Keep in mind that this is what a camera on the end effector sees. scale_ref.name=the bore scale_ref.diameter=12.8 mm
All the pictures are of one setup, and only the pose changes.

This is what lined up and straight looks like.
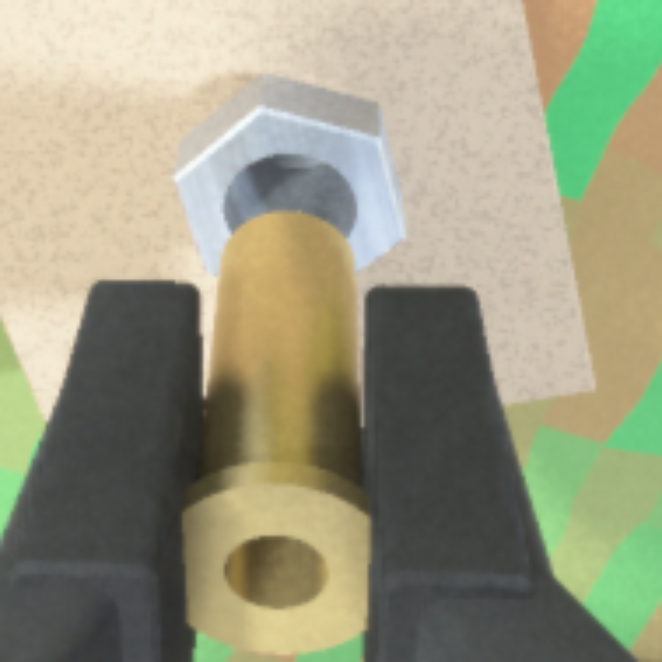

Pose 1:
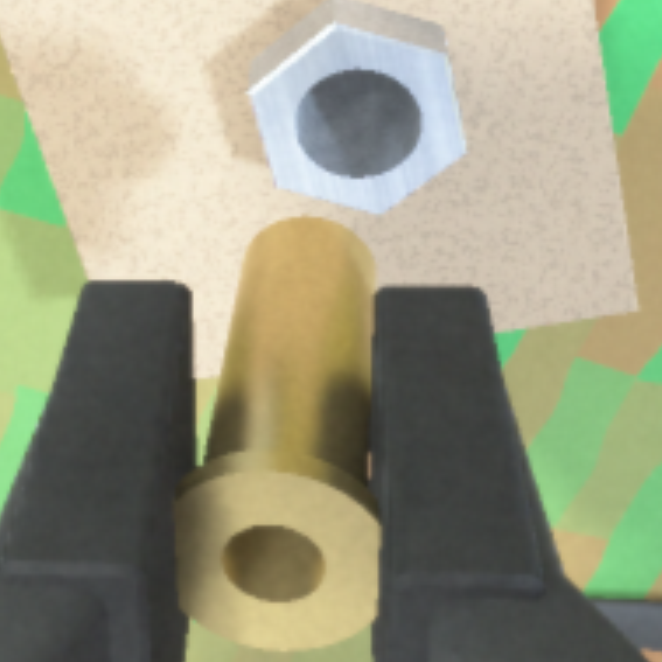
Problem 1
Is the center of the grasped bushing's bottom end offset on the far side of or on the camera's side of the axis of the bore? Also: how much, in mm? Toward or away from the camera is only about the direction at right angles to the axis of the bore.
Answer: far side, 4 mm
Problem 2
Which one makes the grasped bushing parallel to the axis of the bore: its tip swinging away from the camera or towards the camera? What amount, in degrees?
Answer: towards, 2°
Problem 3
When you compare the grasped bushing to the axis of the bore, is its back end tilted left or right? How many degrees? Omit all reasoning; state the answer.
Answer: left, 4°
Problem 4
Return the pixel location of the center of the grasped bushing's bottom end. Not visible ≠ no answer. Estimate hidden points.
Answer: (309, 273)
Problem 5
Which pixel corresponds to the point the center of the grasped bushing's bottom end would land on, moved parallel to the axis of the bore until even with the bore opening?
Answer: (310, 159)
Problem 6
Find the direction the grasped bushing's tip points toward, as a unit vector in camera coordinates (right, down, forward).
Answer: [0.11, -0.43, 0.90]

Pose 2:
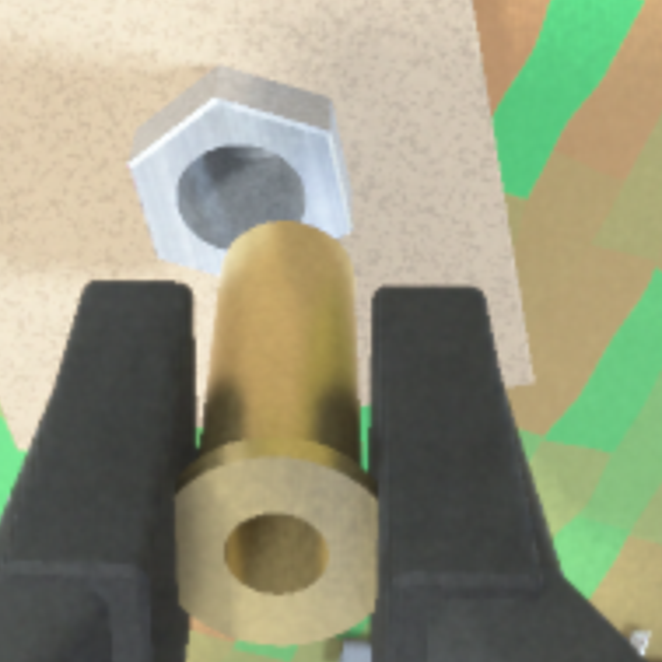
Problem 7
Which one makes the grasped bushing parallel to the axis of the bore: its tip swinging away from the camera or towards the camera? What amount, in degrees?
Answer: towards, 5°
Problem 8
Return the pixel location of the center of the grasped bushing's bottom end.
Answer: (287, 279)
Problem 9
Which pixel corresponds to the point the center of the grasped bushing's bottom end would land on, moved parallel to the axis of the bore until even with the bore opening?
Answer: (289, 202)
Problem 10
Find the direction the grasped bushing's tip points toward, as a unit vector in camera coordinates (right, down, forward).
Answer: [0.05, -0.38, 0.92]

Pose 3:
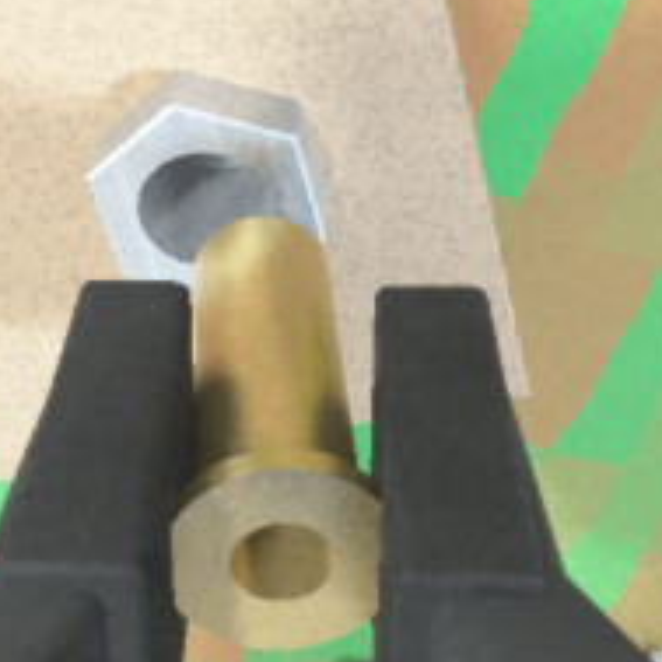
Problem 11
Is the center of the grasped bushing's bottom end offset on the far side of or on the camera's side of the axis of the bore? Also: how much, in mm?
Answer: far side, 3 mm
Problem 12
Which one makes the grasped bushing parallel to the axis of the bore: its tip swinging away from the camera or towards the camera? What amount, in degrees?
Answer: towards, 3°
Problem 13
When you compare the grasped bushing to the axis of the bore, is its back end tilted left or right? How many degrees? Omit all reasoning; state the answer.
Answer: right, 4°
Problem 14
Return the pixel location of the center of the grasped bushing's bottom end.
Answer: (261, 273)
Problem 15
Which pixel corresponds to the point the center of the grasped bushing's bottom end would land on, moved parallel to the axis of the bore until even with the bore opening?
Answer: (263, 239)
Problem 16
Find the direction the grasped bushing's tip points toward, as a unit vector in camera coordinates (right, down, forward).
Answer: [-0.03, -0.42, 0.91]
